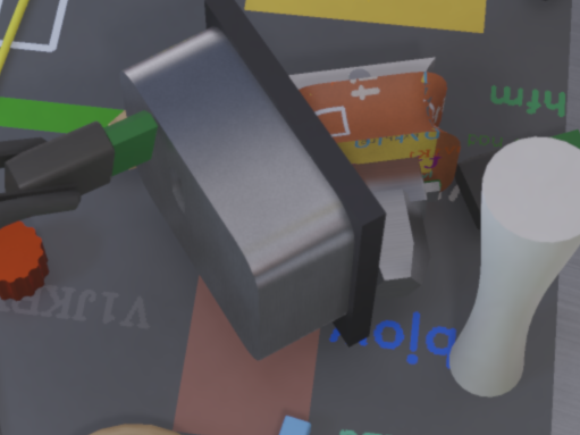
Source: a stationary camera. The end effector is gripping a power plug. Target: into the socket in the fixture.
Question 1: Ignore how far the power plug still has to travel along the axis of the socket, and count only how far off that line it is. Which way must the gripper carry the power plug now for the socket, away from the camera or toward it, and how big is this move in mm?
Away from the camera, 11.4 mm.

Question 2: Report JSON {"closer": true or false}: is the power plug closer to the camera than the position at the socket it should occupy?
{"closer": true}

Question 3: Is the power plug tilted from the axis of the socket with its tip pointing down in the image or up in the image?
Down

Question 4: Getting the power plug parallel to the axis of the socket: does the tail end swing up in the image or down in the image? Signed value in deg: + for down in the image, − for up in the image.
3

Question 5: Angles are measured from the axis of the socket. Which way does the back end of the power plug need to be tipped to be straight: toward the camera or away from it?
The back end needs to be tipped away from the camera.

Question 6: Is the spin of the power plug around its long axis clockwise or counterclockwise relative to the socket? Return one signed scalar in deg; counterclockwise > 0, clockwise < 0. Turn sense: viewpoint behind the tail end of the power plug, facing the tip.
-9
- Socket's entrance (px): (177, 189)
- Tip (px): (148, 132)
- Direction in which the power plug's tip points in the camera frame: [0.87, -0.41, 0.28]
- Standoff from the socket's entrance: 2.2 mm
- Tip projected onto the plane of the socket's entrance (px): (155, 129)
